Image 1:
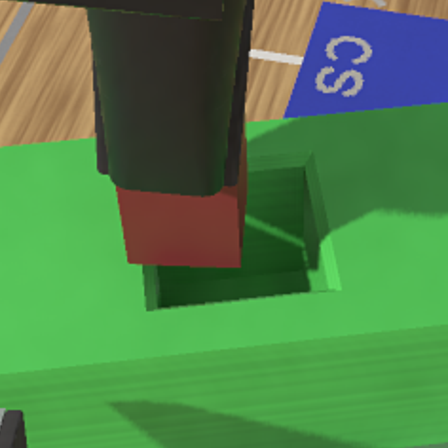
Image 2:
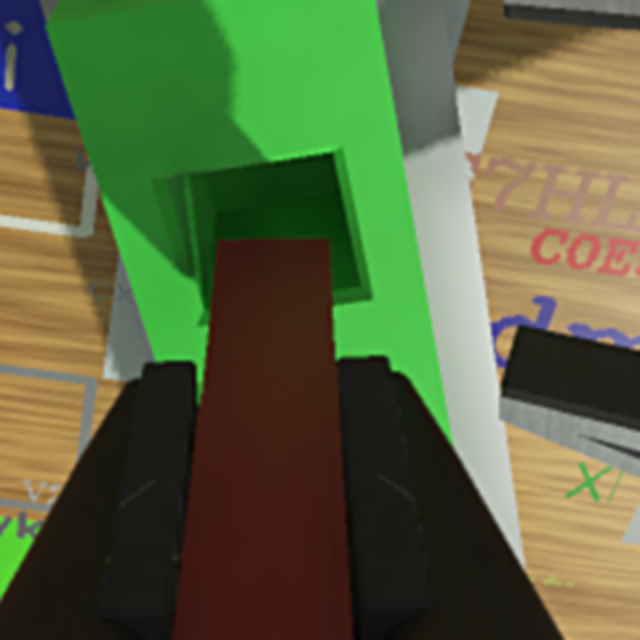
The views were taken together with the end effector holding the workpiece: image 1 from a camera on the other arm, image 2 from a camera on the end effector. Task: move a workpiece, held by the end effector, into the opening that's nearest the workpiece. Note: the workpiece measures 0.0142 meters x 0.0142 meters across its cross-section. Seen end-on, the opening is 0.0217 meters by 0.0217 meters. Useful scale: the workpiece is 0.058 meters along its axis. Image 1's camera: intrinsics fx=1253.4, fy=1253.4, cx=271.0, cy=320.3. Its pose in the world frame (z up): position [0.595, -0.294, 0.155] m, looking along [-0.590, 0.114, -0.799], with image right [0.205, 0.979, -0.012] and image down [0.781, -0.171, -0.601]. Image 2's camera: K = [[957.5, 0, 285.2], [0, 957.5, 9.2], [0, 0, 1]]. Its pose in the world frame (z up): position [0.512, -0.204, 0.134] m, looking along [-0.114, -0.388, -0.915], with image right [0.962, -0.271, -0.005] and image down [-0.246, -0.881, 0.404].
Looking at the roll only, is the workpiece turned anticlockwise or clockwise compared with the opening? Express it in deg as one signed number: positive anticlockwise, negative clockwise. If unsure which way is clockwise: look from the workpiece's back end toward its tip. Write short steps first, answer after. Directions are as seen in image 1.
Across its tip, its midline runs from [139, 224] to [240, 228]
Matched to the opening, that would run from [139, 231] to [240, 221]
So it's rolled about 11° clockwise
Final answer: -11
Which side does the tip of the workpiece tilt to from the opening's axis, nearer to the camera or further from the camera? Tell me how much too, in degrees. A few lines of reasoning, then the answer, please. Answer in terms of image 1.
Tip at [189, 226]
10 mm back along its center line: [184, 172]
If it were straight, that would be at [184, 172]
The difference has a component of 0.0 px nearer to the camera
At about 5.91 px/mm, that's 0.0 / 5.91 = 0.0 mm
Its back end leans asin(0.0 / 10) = 0° that way
Final answer: 0°
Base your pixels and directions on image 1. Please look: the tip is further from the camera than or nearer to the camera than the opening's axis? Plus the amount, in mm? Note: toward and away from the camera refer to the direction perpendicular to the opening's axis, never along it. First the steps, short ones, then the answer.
Image 1: tip at [189, 226], opening at [233, 227]
Image 2: tip at [274, 280], opening at [265, 240]
Let g be the gap along the axis, d the offset away from image 1's camera, and s the offset to the right in image 1
s ≈ -5.7 mm
In image 1 it looks 0.4 mm out along the axis: 0.66 g + 0.75 d + 0.02 s = 0.4
In image 2 it looks 1.4 mm across the axis (right is positive): -0.98 d - 0.19 s = 1.4
Solving: g = 1.1 mm, d = -0.3 mm
Final answer: Nearer, 0.3 mm
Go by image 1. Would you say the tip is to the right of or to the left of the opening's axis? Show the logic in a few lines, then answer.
Tip at [189, 226], opening at [233, 227]
Gap along the axis ≈ 1.1 mm
Pushed straight in, it lands at [190, 231]
Its miss has a component of 43.5 px to the left
Scale that way ≈ 7.7 px/mm
Offset = 43.5 / 7.7 = 5.6 mm
Final answer: Left
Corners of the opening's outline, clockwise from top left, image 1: [144, 175], [304, 159], [329, 282], [156, 301]
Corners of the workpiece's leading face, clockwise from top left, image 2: [222, 240], [324, 239], [324, 319], [226, 320]
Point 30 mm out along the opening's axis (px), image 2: [258, 426]
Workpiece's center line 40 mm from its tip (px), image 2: [267, 566]
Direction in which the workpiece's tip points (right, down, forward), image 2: [0.01, -0.40, 0.91]
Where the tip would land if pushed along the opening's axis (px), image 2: [274, 275]
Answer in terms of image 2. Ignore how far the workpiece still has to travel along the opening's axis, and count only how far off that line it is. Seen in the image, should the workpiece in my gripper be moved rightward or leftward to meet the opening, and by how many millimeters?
Leftward, 1.3 mm
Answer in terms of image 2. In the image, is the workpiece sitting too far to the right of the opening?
Yes
